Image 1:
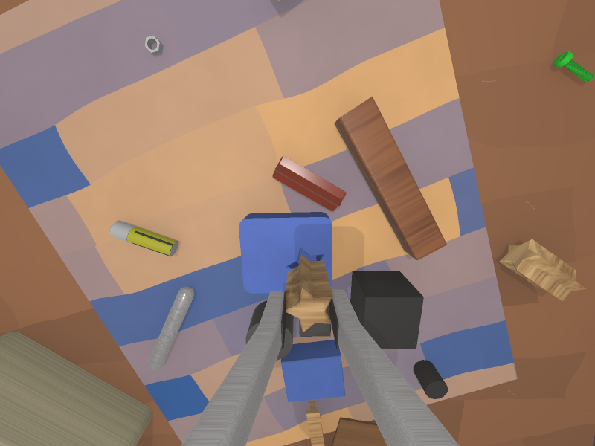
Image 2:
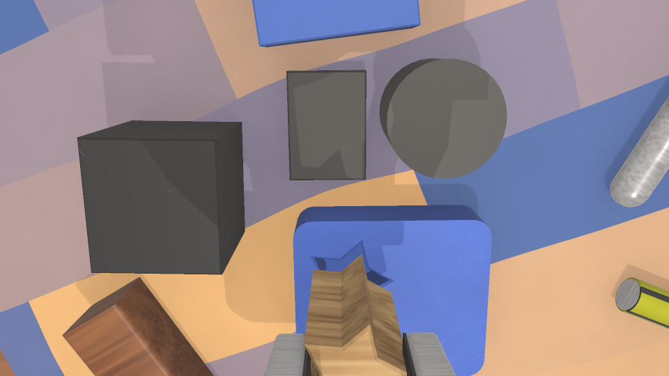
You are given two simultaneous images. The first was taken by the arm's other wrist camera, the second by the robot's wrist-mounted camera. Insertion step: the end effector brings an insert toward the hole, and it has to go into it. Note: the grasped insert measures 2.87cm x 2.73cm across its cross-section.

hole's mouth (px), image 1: (307, 266)
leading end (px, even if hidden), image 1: (307, 271)
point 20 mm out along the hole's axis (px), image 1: (307, 277)
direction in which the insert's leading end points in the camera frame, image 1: [0.00, -0.25, 0.97]
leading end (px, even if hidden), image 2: (348, 291)
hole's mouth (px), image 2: (348, 281)
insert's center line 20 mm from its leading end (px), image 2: (349, 318)
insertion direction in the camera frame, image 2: [0.00, -0.24, 0.97]
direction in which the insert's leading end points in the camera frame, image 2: [0.01, -0.23, 0.97]
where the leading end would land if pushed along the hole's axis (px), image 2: (347, 281)
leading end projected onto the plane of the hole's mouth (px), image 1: (307, 266)

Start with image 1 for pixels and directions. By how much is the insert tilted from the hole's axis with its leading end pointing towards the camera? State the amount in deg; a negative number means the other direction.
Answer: 0.5

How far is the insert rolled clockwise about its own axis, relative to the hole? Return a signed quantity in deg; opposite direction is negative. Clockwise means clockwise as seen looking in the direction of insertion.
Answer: 0.0
